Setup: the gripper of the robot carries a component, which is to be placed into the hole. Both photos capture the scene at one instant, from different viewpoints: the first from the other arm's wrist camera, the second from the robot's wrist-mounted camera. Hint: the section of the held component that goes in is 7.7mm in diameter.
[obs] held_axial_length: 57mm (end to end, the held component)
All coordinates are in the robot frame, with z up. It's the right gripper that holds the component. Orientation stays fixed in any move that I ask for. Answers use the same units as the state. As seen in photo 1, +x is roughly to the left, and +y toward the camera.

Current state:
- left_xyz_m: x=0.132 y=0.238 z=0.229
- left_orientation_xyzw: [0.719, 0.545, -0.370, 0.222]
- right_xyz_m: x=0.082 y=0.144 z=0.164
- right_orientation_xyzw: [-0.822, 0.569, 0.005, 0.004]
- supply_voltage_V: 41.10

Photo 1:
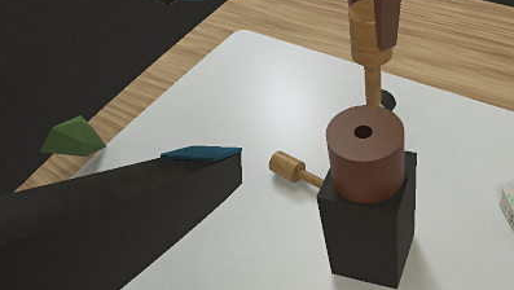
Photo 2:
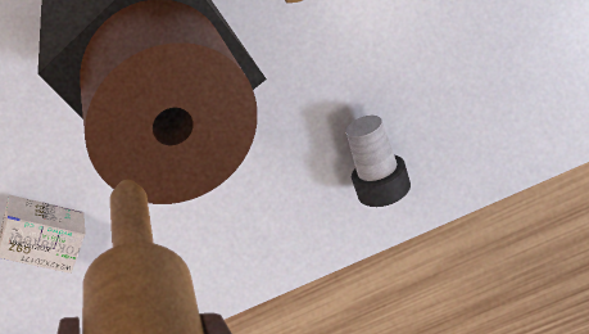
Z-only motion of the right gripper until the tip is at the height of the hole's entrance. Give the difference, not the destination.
x=0.000 y=0.000 z=-0.030
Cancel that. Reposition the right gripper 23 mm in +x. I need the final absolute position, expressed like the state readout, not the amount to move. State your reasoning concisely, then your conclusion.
Now at x=0.082 y=0.144 z=0.164
Move by x=0.023 y=0.000 z=0.000
x: 0.082 + 0.023 = 0.105
y: 0.144 + 0.000 = 0.144
z: 0.164 + 0.000 = 0.164
=> x=0.105 y=0.144 z=0.164
